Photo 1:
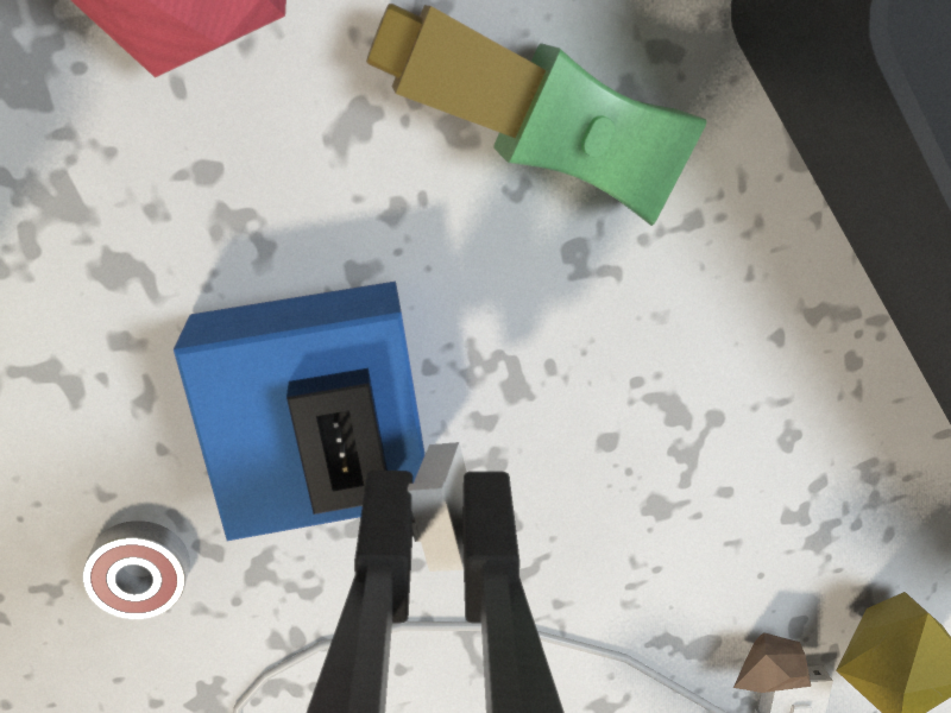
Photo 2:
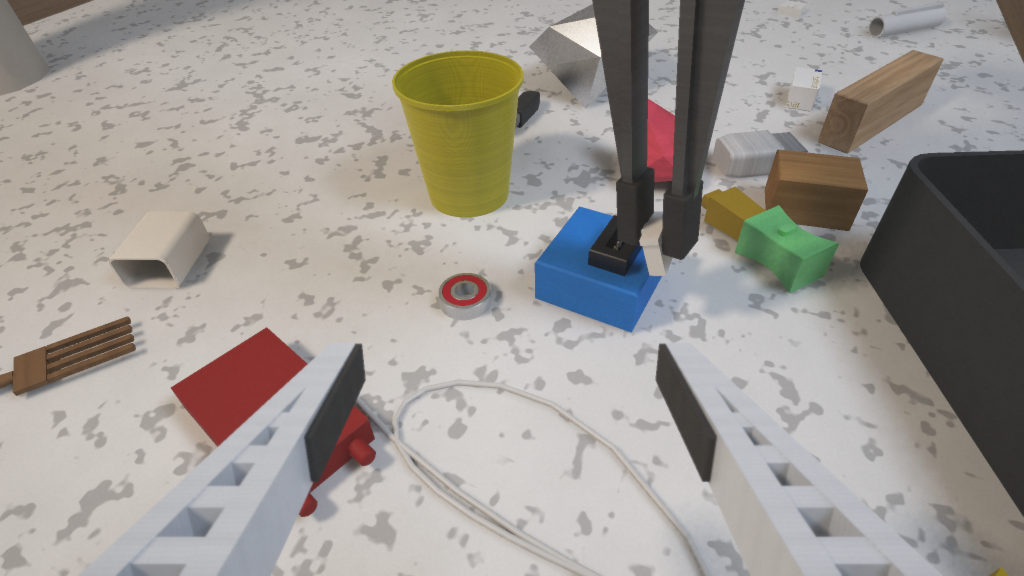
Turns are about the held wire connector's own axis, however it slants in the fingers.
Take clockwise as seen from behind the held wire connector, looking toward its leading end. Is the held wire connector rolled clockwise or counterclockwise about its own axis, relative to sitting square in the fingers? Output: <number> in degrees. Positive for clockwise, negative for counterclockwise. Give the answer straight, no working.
-13

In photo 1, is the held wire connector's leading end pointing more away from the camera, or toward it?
away

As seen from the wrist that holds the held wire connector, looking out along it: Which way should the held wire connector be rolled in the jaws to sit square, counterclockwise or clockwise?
clockwise

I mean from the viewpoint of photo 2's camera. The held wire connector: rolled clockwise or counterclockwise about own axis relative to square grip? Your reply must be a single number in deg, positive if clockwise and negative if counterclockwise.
-13

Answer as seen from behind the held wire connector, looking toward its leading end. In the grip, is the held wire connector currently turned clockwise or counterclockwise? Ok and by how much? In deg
counterclockwise, 13 degrees

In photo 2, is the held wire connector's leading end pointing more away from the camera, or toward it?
away
